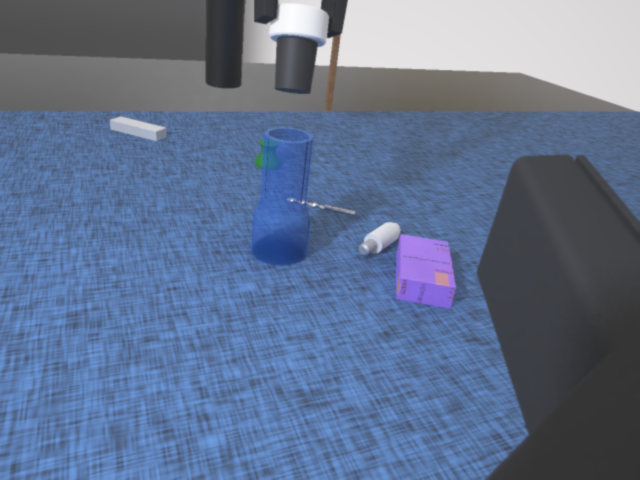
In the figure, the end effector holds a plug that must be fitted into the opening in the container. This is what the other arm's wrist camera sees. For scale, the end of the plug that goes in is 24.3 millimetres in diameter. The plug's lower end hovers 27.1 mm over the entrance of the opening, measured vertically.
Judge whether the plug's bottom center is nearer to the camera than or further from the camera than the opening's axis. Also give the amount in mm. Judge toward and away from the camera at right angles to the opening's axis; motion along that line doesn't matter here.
0.0 mm
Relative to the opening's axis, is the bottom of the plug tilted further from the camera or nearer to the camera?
nearer
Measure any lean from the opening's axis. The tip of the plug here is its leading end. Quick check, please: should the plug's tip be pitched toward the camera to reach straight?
No
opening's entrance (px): (288, 134)
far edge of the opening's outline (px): (289, 128)
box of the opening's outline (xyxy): [268, 128, 308, 141]
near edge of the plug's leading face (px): (292, 88)
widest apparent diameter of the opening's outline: 40 px
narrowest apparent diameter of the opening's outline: 12 px
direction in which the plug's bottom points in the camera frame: [-0.11, 0.98, 0.15]
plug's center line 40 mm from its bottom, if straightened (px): (298, 19)
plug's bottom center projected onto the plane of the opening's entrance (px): (288, 134)
